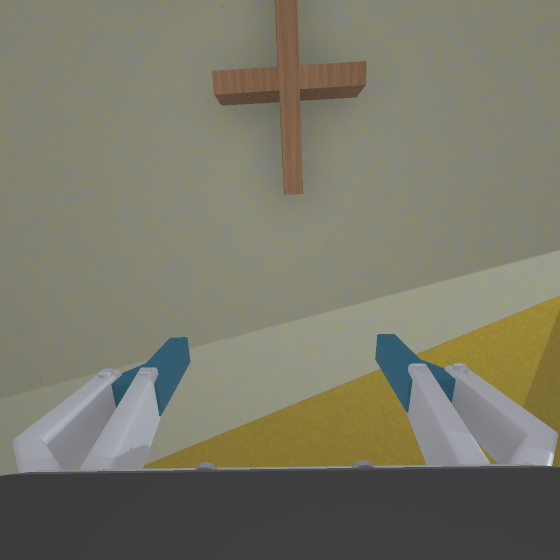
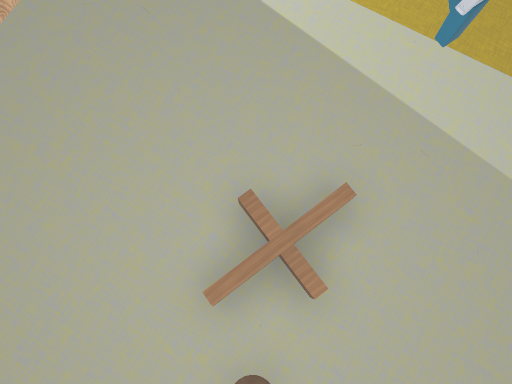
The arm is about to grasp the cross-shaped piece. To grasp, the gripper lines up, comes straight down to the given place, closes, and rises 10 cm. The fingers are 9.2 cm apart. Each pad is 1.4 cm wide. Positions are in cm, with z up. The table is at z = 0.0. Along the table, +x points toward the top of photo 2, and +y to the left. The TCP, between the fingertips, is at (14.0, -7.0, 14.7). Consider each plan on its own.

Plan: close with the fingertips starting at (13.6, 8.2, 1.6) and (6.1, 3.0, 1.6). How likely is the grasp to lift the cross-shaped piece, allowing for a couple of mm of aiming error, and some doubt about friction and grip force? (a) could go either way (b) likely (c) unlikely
b

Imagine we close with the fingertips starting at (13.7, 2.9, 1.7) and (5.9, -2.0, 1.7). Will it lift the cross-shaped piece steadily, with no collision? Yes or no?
Yes

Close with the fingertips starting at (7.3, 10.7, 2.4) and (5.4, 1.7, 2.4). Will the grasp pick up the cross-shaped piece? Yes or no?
Yes

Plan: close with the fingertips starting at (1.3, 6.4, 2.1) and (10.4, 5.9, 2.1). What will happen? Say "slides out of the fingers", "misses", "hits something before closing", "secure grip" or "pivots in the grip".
secure grip

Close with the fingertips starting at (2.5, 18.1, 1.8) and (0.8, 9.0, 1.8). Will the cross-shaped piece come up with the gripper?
No.
